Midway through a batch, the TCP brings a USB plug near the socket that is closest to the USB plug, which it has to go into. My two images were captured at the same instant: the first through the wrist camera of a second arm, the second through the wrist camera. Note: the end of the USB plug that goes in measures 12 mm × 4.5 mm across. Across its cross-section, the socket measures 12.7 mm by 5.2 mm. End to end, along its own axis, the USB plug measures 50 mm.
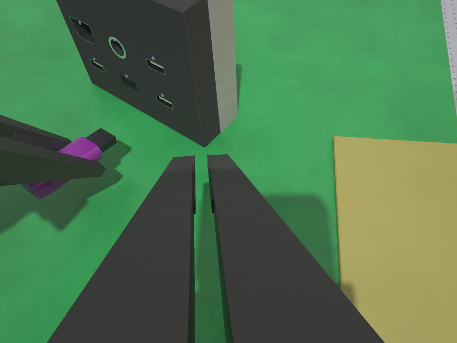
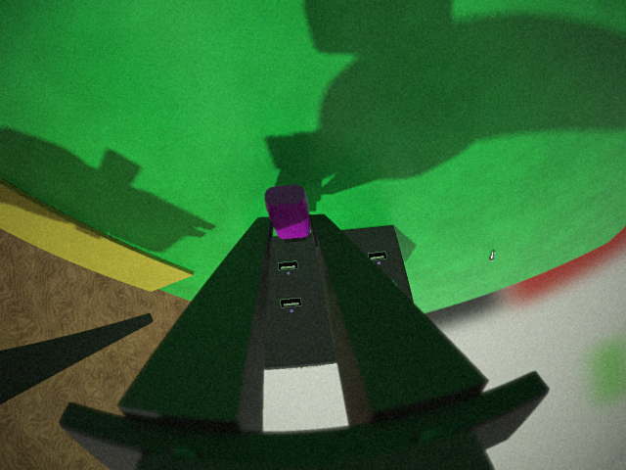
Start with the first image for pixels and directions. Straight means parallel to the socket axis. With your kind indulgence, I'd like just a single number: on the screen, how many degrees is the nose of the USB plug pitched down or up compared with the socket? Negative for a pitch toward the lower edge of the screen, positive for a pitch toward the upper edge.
-4°
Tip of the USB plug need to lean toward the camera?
Yes
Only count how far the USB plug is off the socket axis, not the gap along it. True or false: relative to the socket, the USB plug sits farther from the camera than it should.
True
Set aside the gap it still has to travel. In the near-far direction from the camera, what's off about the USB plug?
It's too far from the camera.
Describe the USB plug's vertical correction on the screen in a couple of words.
Move it down
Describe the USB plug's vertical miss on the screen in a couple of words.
Too far up
